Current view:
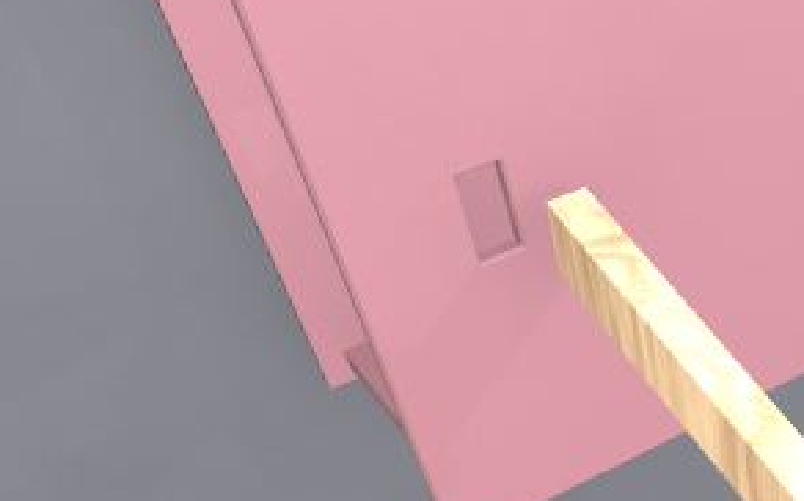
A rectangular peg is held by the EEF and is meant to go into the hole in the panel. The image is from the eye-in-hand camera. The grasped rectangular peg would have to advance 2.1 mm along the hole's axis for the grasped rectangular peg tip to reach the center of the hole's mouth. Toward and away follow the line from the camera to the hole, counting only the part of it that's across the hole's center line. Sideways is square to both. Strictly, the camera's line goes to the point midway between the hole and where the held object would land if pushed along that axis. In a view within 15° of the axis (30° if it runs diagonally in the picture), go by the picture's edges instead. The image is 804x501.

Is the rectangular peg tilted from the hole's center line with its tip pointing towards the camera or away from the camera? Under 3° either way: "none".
Towards
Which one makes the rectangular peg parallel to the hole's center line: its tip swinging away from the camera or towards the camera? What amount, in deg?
Away, 4°
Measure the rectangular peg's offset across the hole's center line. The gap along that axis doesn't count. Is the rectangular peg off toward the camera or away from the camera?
away from the camera
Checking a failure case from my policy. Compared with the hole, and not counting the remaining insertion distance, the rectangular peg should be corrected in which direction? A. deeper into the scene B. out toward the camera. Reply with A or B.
B
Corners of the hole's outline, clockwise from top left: (456, 177), (500, 161), (523, 246), (482, 263)
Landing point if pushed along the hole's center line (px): (562, 222)
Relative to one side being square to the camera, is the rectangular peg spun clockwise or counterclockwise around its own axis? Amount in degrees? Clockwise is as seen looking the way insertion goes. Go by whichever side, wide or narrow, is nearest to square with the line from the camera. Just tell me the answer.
Clockwise, 23°
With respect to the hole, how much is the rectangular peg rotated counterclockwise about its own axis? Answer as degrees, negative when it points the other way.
0
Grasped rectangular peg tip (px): (572, 232)
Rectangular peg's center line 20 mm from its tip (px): (664, 341)
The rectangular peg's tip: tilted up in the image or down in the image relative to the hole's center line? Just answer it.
Up
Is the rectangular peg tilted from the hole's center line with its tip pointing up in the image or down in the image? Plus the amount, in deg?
Up, 5°
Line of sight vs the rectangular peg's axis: 44°
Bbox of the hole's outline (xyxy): [456, 161, 523, 263]
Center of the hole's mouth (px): (491, 213)
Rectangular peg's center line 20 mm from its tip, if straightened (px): (668, 323)
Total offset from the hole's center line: 0.0086 m
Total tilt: 6°
